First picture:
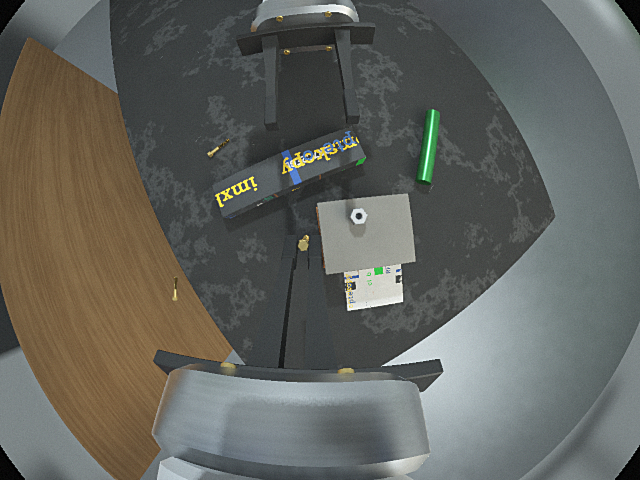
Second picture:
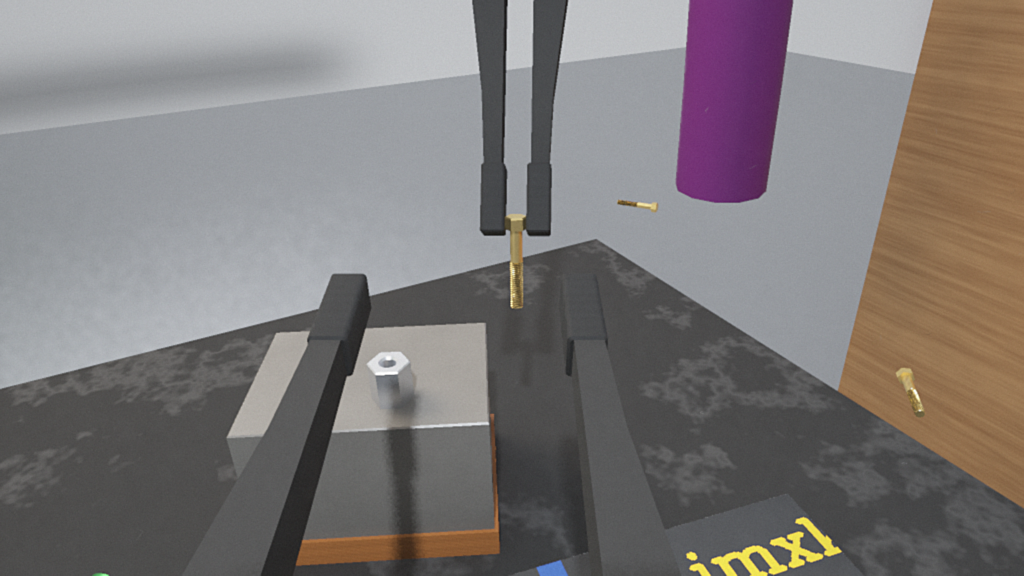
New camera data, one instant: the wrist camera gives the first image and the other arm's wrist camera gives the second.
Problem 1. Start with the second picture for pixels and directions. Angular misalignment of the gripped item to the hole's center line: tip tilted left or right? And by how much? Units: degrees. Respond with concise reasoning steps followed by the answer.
Tip at [517, 306]
20 mm back along its center line: [516, 246]
If it were straight, that would be at [515, 249]
The difference has a component of 1.7 px right
At about 3.23 px/mm, that's 1.7 / 3.23 = 0.5 mm
Its back end leans asin(0.5 / 20) = 1° that way, so its tip points left
=> Left, 1 deg

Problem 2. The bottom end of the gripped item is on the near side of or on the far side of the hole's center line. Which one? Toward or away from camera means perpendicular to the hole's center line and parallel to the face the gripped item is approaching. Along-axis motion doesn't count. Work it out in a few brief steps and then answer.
Tip at [517, 306], hole at [388, 362]
Gap along the axis ≈ 11.4 mm
Pushed straight in, it lands at [517, 336]
Its miss has a component of 14.4 px to the far side
Scale that way ≈ 1.71 px/mm
Offset = 14.4 / 1.71 = 8.4 mm
=> Far side

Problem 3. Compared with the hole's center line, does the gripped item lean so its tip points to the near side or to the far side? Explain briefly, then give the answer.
If it were straight, the gripped item would be seen about 60° from end-on
It's seen about 67° from end-on
Its back end leans 67 - 60 = 7° to the far side, so its tip points to the near side
=> Near side

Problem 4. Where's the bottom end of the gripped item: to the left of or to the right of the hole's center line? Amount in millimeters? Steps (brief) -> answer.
Tip at [517, 306], hole at [388, 362]
Gap along the axis ≈ 11.4 mm
Pushed straight in, it lands at [517, 336]
Its miss has a component of 131.1 px right
Scale that way ≈ 3.14 px/mm
Offset = 131.1 / 3.14 = 41.8 mm
=> Right, 41.8 mm
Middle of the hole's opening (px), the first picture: [359, 216]
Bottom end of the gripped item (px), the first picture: [306, 237]
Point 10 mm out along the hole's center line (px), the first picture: [361, 215]
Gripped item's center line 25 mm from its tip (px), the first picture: [303, 244]
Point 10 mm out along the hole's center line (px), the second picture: [384, 334]
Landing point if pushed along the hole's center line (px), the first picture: [307, 237]

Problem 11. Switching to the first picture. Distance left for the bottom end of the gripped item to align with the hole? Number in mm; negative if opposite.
-39.4

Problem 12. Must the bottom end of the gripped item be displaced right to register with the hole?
Yes
